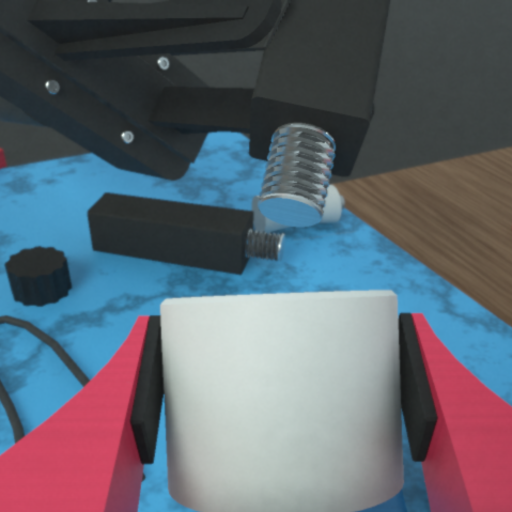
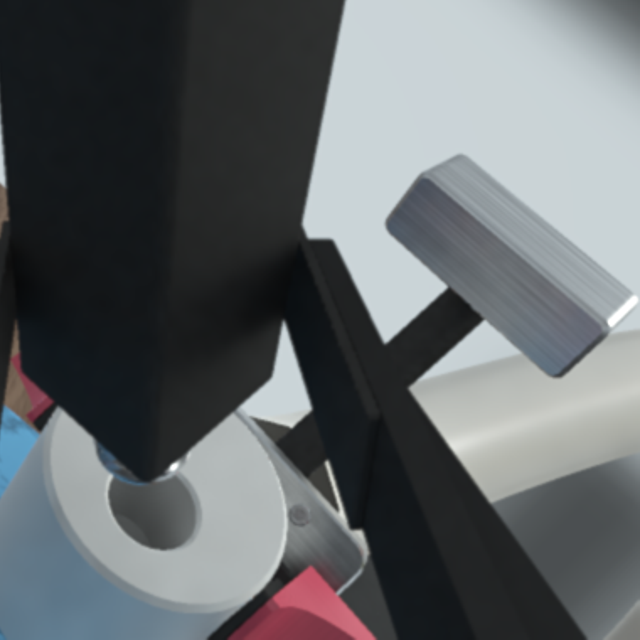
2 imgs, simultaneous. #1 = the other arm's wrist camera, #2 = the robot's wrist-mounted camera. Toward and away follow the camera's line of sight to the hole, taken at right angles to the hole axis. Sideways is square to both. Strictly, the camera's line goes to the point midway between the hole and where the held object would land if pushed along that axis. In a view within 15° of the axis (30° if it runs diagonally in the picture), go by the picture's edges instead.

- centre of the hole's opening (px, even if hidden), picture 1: x=268, y=295
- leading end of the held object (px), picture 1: x=289, y=213
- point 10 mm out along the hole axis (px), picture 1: x=267, y=249
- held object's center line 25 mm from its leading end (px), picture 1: x=308, y=120
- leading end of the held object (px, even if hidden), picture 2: x=142, y=443
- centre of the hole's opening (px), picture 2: x=154, y=502
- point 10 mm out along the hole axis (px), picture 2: x=178, y=474
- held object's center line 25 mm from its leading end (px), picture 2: x=147, y=345
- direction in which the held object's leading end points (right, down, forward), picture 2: [0.00, 0.70, 0.72]
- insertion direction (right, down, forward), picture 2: [-0.37, 0.66, 0.65]
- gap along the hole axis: 19.0 mm
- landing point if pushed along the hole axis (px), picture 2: x=98, y=501
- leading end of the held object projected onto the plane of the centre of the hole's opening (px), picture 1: x=292, y=294
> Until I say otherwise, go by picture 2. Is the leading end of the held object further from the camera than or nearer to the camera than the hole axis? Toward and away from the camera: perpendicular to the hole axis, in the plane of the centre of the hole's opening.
nearer
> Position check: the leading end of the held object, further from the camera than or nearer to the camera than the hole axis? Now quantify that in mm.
7.7 mm nearer
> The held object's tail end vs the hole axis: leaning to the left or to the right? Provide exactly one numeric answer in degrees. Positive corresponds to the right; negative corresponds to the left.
-17.2
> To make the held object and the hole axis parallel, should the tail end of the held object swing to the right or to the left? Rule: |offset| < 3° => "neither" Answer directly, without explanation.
right
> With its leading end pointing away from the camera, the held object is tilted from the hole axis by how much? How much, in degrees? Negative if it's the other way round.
13.6
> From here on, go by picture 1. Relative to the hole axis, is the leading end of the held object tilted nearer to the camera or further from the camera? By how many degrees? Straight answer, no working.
17.6° nearer
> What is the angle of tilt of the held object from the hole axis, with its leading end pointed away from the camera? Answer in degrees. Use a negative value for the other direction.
-17.6
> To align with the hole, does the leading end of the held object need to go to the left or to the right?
left
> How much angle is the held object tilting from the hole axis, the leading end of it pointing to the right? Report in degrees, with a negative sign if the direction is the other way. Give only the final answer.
-13.1
